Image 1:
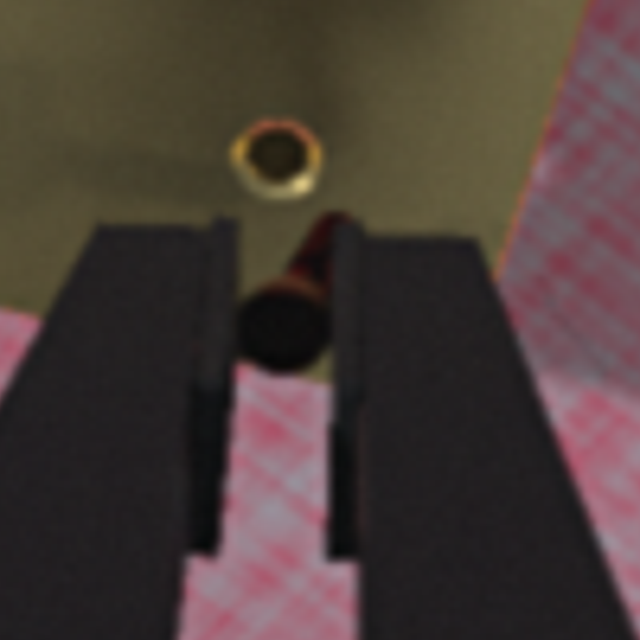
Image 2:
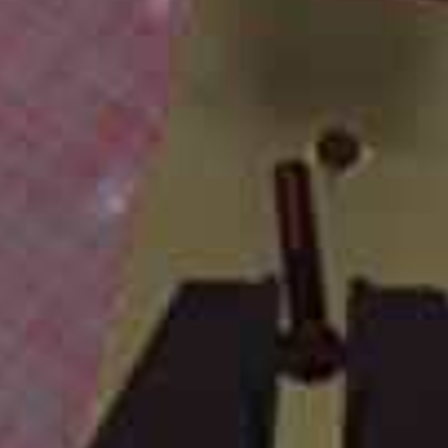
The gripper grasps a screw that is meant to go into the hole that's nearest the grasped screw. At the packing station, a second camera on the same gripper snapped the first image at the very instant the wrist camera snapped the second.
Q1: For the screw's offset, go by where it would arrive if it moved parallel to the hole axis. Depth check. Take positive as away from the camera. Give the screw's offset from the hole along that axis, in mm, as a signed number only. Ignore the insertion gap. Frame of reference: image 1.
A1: +1.7
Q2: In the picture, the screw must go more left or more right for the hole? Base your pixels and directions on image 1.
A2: More left
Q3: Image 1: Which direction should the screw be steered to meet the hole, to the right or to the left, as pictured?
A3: It should be steered to the left.
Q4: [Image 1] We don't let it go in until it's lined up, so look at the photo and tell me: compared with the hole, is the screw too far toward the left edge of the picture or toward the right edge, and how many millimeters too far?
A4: Toward the right edge, 4.8 mm
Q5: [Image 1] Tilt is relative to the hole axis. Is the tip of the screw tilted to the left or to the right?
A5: The tip is tilted to the right.
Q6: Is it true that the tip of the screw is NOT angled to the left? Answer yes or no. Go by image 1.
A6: yes
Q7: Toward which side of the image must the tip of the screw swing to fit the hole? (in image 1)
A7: Left
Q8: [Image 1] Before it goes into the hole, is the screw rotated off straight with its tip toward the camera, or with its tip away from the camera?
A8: It's rotated with its tip away from the camera.
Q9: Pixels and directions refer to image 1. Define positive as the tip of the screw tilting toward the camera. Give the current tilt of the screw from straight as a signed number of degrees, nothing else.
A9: -15
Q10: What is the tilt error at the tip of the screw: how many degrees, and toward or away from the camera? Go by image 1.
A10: 15° away from the camera
